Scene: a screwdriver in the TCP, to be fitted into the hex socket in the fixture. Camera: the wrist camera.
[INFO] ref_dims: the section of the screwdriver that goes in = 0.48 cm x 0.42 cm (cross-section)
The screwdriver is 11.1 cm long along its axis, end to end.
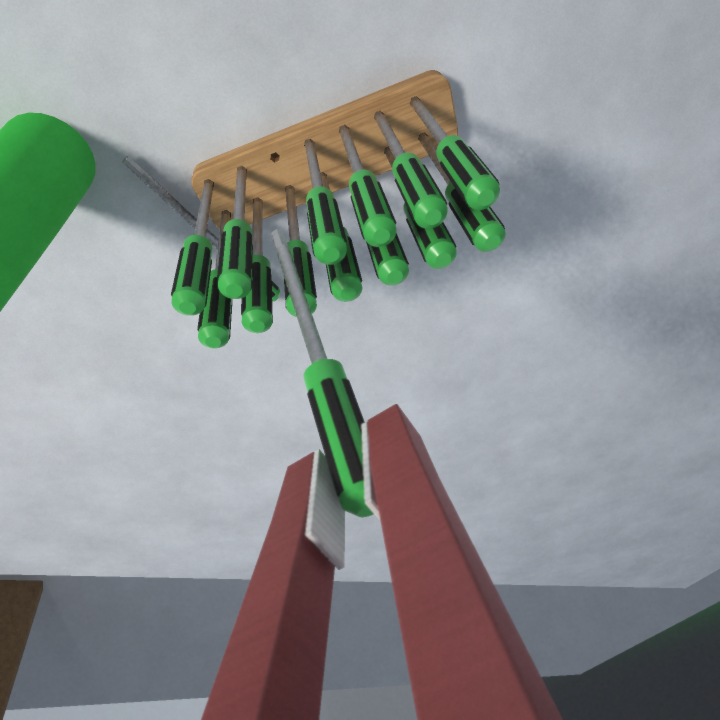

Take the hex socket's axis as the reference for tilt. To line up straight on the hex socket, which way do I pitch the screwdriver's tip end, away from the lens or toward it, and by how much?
Away from the lens, 5.8°
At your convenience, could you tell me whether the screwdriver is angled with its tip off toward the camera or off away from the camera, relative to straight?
Toward
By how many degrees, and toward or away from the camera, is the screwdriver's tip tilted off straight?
5.8 degrees, toward the camera.
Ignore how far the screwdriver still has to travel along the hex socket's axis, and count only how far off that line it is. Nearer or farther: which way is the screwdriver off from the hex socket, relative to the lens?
Nearer
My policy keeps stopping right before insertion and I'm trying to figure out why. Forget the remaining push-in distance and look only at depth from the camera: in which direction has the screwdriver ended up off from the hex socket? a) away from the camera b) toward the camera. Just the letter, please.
b
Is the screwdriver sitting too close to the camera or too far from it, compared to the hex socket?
Too close
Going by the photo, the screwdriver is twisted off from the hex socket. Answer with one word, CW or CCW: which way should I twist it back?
CW
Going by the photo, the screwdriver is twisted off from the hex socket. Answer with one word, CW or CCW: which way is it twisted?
CCW
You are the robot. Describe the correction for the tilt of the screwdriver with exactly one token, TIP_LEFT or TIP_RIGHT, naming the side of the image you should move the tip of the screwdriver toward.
TIP_RIGHT
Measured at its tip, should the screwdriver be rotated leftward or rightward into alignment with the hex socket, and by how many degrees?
Rightward, 9.1°
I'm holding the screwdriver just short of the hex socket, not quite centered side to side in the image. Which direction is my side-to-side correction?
Rightward.
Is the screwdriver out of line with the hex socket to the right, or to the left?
left
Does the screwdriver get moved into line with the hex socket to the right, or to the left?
right
